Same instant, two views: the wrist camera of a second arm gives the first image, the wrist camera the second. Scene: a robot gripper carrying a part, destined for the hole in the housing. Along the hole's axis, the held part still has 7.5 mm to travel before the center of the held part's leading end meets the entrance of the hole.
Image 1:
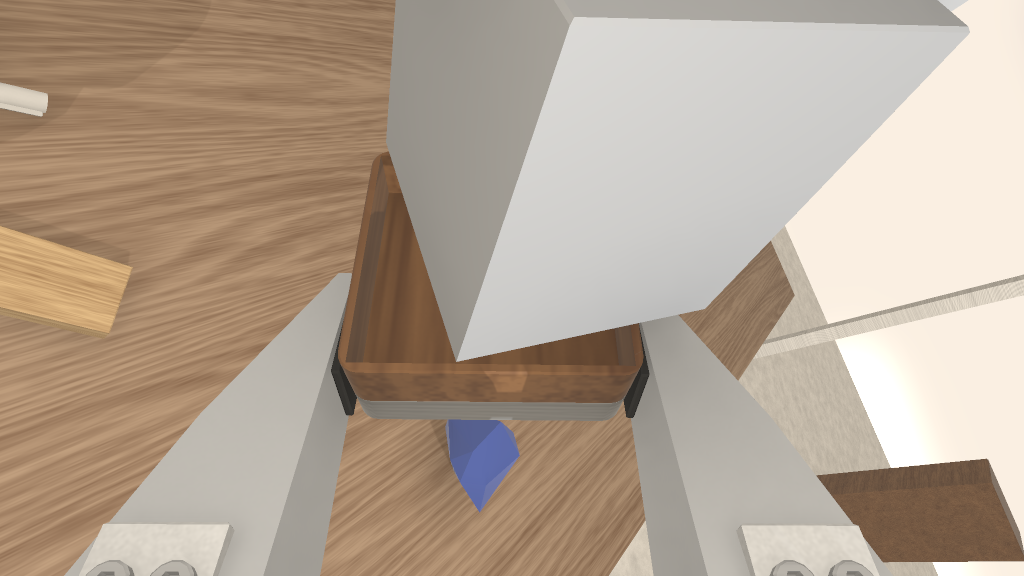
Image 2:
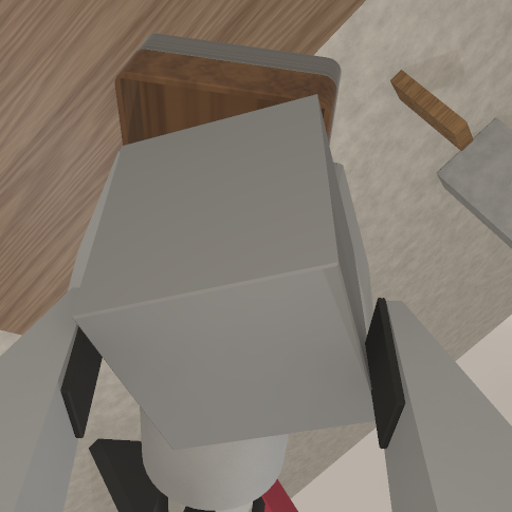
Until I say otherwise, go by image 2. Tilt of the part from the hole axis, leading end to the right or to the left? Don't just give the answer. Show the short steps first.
Leading end at [246, 200]
50 mm back along its center line: [241, 340]
If it were straight, that would be at [197, 338]
The difference has a component of 41.7 px to the right
At about 4.61 px/mm, that's 41.7 / 4.61 = 9.0 mm
Its tail end leans asin(9.0 / 50) = 10° that way, so its leading end points to the left
Answer: Left
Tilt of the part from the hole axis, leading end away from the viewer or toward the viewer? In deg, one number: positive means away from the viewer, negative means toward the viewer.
4
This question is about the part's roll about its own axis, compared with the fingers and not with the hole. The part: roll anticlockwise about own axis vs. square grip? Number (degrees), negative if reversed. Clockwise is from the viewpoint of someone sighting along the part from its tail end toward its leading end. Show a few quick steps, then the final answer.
Across its leading end, its midline runs from [161, 220] to [337, 179]
Square in the fingers, that would run from [154, 196] to [337, 204]
So it's rolled about 19° anticlockwise
Answer: 19
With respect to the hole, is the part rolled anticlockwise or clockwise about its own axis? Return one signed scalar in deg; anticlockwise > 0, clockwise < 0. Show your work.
Across its leading end, its midline runs from [161, 220] to [337, 179]
Matched to the hole, that would run from [154, 196] to [337, 204]
So it's rolled about 19° anticlockwise
Answer: 19
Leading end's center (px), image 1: [541, 225]
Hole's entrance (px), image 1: [493, 248]
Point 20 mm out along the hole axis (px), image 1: [494, 180]
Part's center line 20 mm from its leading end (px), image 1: [573, 149]
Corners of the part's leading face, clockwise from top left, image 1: [385, 144], [599, 130], [703, 310], [455, 363]
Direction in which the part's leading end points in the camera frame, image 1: [-0.23, 0.55, 0.80]
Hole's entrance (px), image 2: [219, 179]
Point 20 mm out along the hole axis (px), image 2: [201, 224]
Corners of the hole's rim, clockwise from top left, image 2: [119, 77], [324, 108], [302, 263], [139, 234]
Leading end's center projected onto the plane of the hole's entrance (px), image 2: [252, 184]
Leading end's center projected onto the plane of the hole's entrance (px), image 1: [538, 248]
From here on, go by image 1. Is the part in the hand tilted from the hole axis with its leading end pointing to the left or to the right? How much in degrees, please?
11 degrees left
